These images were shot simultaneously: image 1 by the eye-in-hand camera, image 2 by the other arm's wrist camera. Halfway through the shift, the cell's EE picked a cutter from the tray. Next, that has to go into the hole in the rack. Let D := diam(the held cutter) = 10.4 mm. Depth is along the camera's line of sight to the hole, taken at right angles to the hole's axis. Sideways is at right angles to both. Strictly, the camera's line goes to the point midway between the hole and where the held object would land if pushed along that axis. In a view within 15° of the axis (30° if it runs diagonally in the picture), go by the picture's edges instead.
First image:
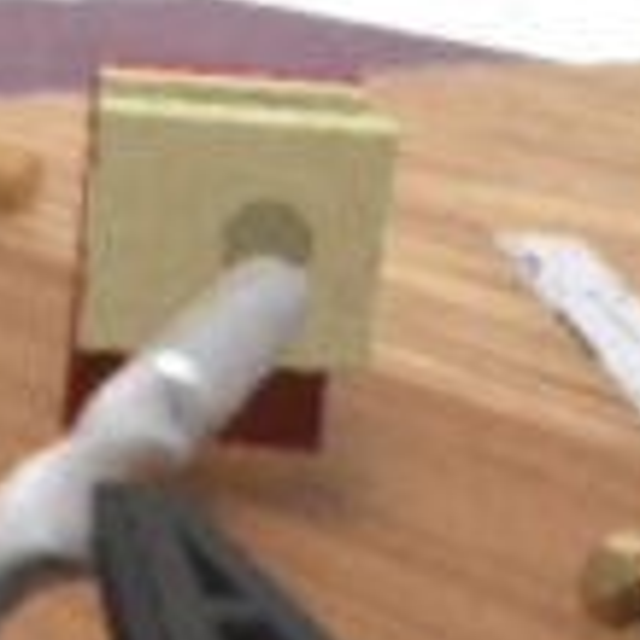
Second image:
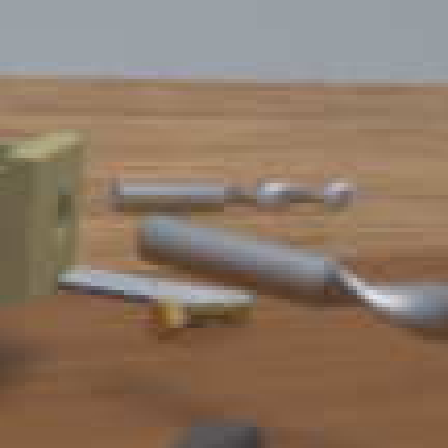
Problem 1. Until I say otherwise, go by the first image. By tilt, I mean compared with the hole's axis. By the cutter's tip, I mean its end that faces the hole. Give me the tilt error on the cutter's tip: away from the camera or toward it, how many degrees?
Away from the camera, 7°
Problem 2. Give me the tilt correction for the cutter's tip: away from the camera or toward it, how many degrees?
Toward the camera, 7°
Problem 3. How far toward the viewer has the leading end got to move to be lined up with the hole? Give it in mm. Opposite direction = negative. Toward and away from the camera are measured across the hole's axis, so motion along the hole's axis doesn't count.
1
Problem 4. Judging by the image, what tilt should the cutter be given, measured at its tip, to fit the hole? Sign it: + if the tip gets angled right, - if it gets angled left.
-17°
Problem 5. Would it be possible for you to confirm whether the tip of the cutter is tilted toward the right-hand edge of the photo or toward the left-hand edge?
It is tilted toward the right-hand edge.
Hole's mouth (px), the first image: (266, 247)
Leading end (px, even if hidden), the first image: (267, 299)
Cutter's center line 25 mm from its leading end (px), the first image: (207, 361)
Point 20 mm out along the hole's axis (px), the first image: (283, 292)
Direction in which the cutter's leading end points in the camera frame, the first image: [0.40, -0.23, 0.89]
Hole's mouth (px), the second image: (62, 216)
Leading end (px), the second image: (146, 236)
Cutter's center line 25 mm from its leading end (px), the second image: (253, 264)
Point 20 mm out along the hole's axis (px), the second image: (153, 229)
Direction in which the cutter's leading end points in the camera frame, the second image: [-0.78, -0.28, 0.57]
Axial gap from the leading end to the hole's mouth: 19 mm
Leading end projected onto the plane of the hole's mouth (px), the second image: (60, 223)
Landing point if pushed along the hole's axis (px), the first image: (252, 256)
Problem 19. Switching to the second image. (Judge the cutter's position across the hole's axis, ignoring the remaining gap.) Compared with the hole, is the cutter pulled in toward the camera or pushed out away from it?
Pulled in
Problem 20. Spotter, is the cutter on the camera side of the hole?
Yes
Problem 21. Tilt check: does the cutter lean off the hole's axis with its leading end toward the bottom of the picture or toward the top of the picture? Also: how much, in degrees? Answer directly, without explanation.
5° up
